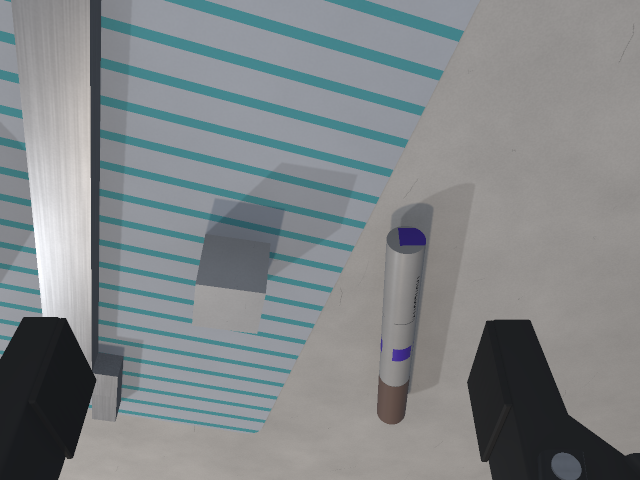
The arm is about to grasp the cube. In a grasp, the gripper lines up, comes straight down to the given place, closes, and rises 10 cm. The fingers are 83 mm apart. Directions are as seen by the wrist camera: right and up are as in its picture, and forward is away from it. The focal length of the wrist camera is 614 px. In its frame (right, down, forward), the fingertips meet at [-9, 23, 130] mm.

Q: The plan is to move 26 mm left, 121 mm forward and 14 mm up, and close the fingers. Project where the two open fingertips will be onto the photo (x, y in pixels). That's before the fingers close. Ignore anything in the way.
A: [133, 262] and [336, 263]

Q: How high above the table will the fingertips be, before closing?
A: 15 mm

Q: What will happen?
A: It's held firmly, and lifts cleanly.

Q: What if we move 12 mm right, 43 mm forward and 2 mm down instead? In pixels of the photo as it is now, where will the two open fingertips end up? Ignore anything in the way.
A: [185, 328] and [481, 330]
